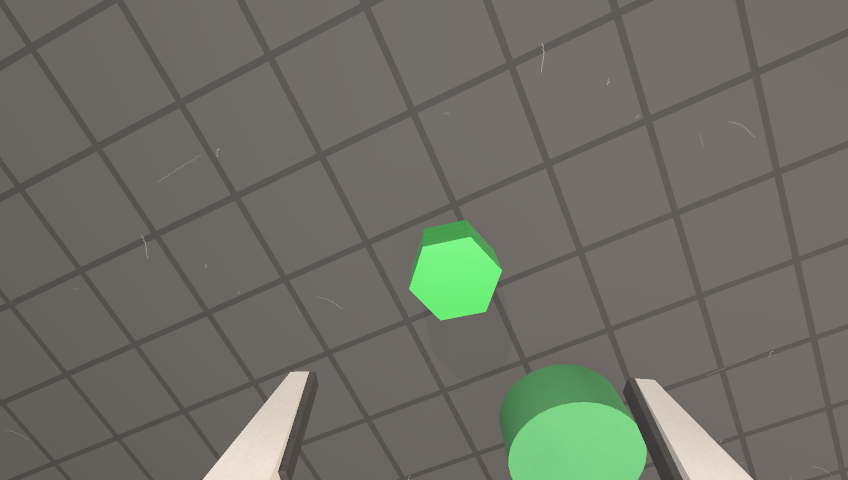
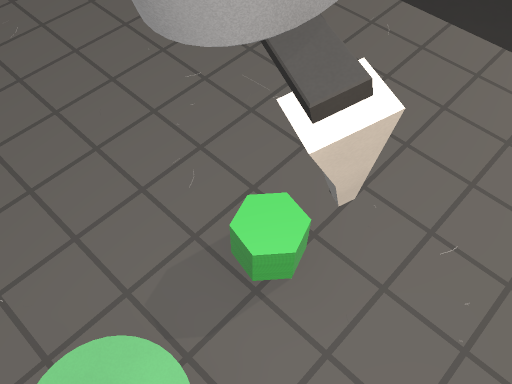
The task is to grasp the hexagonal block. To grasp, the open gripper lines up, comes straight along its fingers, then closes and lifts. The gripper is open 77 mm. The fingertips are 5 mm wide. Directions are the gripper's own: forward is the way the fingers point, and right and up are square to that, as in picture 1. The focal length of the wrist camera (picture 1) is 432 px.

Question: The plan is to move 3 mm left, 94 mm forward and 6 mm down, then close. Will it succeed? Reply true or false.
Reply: false

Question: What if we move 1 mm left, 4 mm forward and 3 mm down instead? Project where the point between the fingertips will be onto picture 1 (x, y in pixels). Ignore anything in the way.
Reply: (464, 377)

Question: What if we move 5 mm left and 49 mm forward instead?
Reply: (446, 266)

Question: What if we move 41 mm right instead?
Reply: (632, 384)

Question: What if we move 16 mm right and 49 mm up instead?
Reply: (568, 208)
